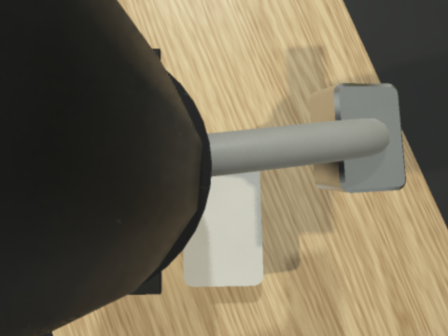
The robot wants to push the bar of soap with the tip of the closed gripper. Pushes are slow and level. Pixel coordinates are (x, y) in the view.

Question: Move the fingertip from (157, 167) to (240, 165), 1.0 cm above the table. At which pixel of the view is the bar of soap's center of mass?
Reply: (221, 220)

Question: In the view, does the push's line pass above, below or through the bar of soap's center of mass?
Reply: Above it

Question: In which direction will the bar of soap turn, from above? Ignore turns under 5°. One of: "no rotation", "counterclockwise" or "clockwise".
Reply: clockwise
